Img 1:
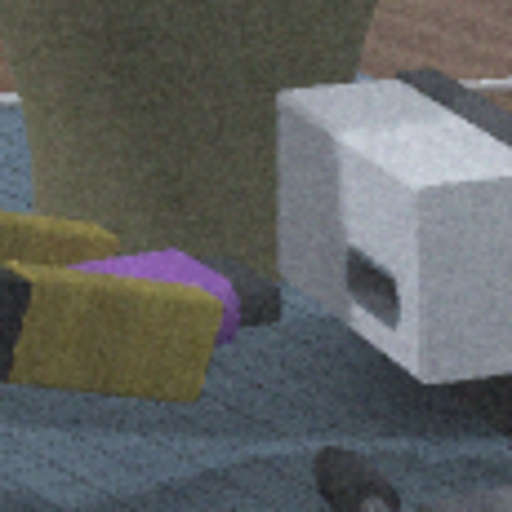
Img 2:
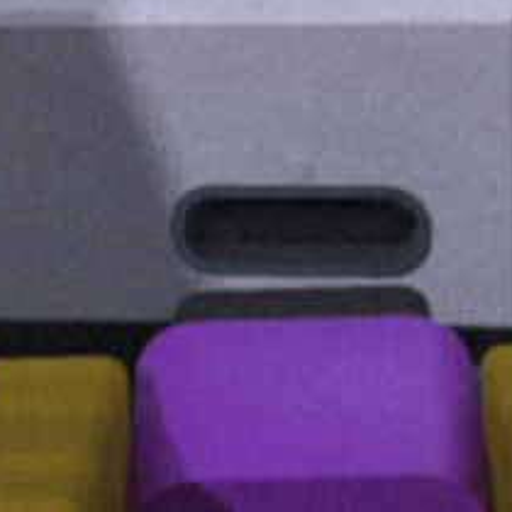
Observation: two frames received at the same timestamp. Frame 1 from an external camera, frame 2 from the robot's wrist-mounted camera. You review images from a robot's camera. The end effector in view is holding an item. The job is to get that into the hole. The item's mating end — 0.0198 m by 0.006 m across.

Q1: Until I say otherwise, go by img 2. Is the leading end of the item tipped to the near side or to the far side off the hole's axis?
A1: Far side
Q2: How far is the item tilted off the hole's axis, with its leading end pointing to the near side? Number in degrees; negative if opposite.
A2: -2
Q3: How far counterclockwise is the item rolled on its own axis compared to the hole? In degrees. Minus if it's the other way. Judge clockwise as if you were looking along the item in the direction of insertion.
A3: -1
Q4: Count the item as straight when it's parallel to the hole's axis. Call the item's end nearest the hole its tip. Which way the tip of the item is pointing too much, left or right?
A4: It points too much to the left.
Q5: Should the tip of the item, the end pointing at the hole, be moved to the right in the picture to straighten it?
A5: Yes
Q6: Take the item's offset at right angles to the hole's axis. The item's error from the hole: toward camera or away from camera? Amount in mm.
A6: Toward camera, 3 mm.
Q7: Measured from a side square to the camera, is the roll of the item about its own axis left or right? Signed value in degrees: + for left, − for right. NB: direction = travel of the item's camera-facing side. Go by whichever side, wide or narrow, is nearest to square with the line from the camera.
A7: 0
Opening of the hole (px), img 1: (372, 286)
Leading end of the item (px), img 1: (253, 288)
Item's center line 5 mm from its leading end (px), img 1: (220, 293)
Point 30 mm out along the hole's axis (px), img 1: (169, 312)
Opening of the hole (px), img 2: (300, 231)
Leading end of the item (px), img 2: (301, 319)
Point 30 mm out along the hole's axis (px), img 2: (262, 439)
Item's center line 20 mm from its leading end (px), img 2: (307, 480)
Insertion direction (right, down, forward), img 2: [0.12, -0.31, 0.94]
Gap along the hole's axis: 18 mm
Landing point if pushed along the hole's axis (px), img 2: (321, 203)
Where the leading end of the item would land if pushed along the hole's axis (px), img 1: (377, 272)
